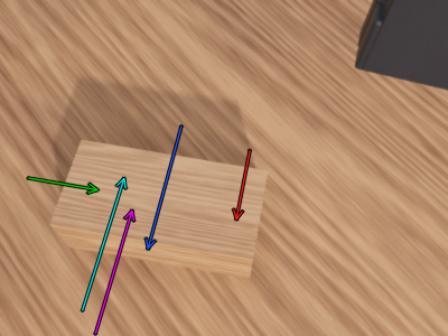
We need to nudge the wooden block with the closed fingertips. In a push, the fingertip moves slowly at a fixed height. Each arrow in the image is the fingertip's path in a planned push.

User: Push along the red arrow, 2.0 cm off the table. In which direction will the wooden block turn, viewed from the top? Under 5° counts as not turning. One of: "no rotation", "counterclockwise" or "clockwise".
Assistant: clockwise

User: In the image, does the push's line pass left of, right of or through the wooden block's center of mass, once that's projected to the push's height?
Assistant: Right of it

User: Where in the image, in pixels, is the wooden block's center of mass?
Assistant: [165, 209]

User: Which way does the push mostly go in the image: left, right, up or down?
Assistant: down

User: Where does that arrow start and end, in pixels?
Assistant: From [249, 150] to [236, 219]
